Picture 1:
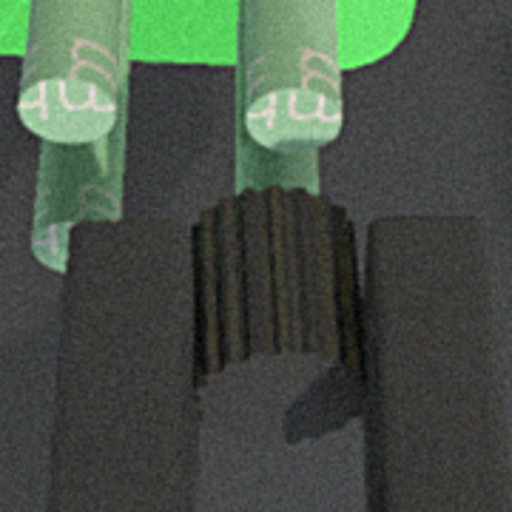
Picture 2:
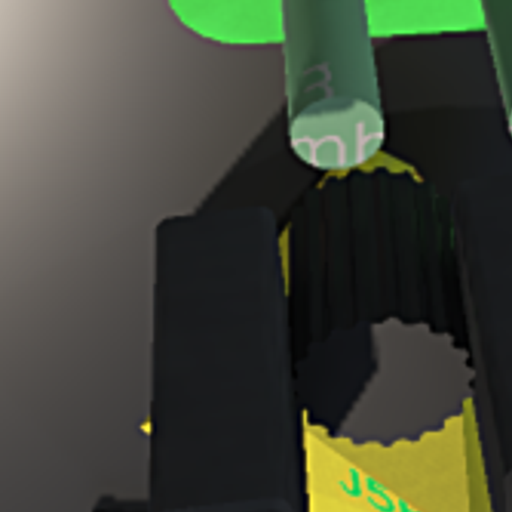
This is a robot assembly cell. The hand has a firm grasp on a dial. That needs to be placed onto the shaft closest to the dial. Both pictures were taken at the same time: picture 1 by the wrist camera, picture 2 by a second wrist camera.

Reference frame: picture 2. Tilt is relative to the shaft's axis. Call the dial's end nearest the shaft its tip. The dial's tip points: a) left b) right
b
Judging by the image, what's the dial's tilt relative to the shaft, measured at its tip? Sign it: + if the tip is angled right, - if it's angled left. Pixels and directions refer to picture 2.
2.4°
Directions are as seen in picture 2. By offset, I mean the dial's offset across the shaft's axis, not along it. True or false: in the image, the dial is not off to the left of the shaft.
True
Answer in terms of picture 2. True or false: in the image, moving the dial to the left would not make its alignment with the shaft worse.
True
